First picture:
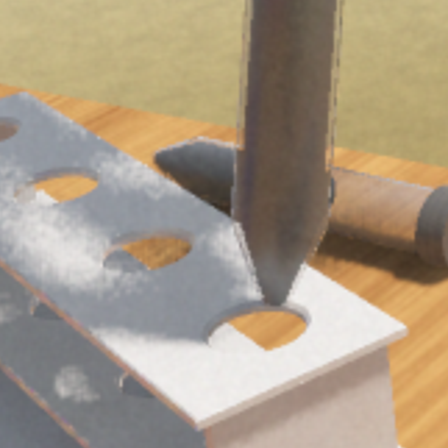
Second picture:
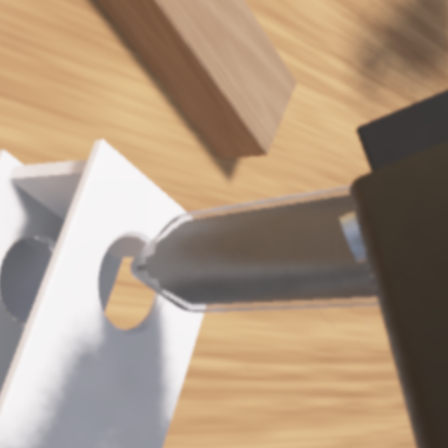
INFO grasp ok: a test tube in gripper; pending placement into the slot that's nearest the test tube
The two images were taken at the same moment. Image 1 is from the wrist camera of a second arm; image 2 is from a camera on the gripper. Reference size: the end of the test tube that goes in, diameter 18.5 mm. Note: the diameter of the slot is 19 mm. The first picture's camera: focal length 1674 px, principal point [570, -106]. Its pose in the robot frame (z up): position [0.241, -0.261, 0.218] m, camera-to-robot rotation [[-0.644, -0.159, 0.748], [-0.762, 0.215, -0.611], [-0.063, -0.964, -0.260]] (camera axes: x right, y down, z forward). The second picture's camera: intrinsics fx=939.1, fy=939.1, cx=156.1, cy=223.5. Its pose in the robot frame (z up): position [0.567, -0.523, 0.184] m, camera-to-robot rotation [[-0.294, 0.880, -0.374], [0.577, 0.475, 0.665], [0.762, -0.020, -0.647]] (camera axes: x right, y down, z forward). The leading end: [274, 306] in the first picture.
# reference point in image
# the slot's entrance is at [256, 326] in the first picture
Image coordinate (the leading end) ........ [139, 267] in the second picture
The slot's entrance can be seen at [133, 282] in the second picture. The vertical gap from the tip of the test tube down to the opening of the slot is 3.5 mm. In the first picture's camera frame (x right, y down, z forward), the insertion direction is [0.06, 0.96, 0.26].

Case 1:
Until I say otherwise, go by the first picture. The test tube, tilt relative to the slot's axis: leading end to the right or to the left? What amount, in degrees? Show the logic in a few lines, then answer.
Leading end at [274, 306]
50 mm back along its center line: [291, 51]
If it were straight, that would be at [244, 63]
The difference has a component of 48.2 px to the right
At about 5.44 px/mm, that's 48.2 / 5.44 = 8.9 mm
Its tail end leans asin(8.9 / 50) = 10° that way, so its leading end points to the left
So: 10° left
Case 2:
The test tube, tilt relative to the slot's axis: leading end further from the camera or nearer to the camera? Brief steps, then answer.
If it were straight, the test tube would be seen about 62° from end-on
It's seen about 70° from end-on
Its tail end leans 70 - 62 = 8° further from the camera, so its leading end points nearer to the camera
So: nearer
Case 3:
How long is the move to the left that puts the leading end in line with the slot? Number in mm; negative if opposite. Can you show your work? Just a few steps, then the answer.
Leading end at [274, 306], slot at [256, 326]
Gap along the axis ≈ 3.5 mm
Pushed straight in, it lands at [276, 322]
Its miss has a component of 19.7 px to the right
Scale that way ≈ 5.3 px/mm
Offset = 19.7 / 5.3 = 3.7 mm
So: 3.7
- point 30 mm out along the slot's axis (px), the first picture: [238, 183]
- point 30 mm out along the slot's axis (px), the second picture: [257, 285]
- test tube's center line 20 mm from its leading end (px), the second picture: [206, 261]
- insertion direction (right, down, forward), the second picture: [-0.76, 0.02, 0.65]
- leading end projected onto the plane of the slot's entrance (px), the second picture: [126, 267]
